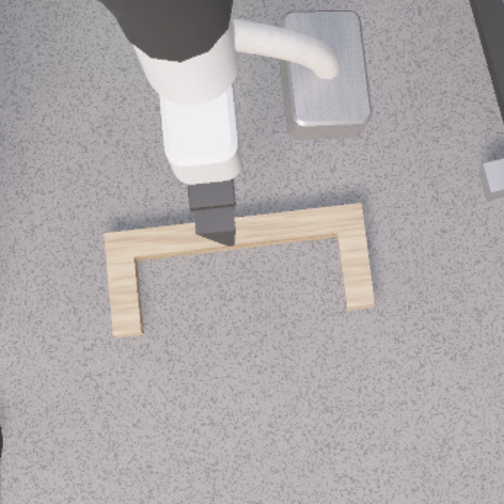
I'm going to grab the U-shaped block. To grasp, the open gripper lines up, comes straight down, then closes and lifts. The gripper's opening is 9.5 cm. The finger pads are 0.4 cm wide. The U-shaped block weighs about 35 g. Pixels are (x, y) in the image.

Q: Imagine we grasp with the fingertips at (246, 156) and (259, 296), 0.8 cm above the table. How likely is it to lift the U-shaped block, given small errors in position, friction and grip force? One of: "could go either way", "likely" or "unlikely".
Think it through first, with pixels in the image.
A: Way in: clear.
The fingers overlap it by 0.4 cm from their tips.
Width at the pads: 1.7 cm
Once gripped, the pads press on it head-on.
Weight: about 35 g
Center of mass: (237, 252), 1.7 cm horizontally from the middle of where it's gripped
The pads can hold that.
Answer: likely
